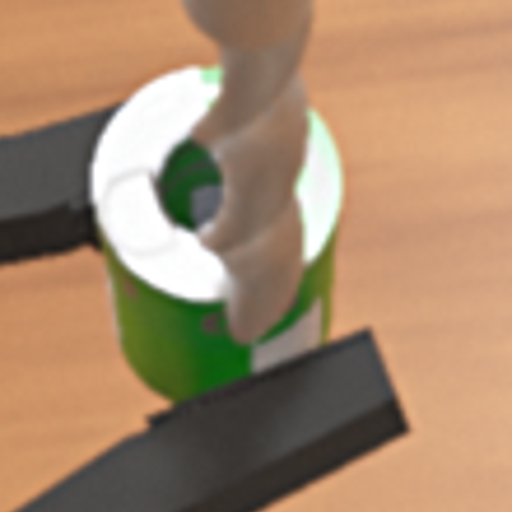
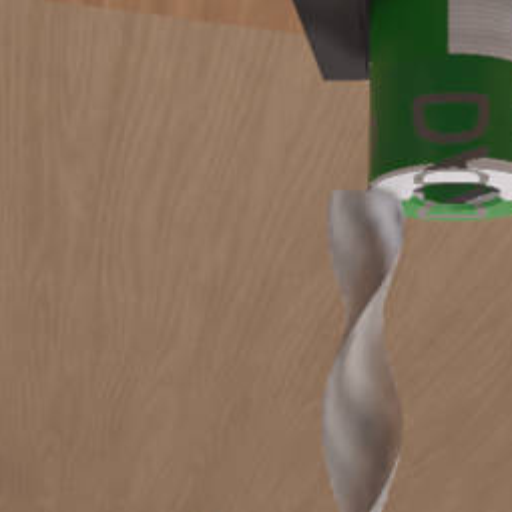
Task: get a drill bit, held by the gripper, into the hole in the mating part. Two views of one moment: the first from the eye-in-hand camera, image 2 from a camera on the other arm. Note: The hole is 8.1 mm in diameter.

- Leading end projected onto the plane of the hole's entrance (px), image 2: (366,195)
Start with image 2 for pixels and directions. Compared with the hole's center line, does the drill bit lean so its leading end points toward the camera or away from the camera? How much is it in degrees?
0 degrees
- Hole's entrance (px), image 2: (456,196)
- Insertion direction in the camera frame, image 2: [0.00, -0.93, 0.38]
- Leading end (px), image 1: (251,293)
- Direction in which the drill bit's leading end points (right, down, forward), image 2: [0.00, -0.93, 0.38]
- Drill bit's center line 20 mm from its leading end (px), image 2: (362,421)
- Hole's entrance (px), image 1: (217,180)
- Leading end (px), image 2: (366,196)
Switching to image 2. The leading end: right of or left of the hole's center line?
Left
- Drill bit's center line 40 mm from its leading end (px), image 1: (248,35)
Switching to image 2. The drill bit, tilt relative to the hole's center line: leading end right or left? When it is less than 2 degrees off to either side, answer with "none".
none
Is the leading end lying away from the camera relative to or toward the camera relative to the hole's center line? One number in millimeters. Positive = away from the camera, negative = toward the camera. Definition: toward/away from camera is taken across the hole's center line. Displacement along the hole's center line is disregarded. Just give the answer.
-0.3
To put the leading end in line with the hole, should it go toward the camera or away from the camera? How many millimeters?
Away, 0.3 mm
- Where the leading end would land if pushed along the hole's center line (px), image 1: (251,294)
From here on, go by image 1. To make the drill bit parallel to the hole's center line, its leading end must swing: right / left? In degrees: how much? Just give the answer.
0 degrees
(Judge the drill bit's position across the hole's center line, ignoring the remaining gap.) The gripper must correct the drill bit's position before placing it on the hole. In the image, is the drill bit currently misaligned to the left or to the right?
To the right
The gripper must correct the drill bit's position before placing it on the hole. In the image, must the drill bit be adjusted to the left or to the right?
To the left
